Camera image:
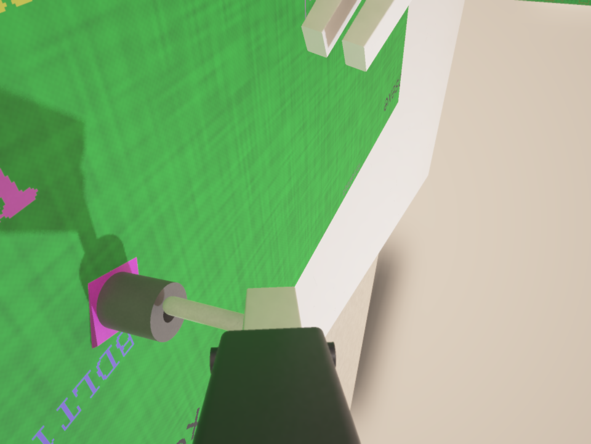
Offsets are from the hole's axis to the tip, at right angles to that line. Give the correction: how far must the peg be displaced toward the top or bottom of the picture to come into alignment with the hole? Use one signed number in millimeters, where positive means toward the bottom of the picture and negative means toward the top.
+2 mm

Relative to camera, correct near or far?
Far

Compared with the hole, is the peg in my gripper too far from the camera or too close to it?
It's too close to the camera.

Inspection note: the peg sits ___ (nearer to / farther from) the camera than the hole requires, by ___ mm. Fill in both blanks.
Nearer to, 6 mm

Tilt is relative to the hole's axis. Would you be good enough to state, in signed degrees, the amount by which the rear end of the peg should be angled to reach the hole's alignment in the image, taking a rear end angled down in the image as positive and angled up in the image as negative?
-2°

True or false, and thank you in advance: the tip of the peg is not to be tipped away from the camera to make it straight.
False

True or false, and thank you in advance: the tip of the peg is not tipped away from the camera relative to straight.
True
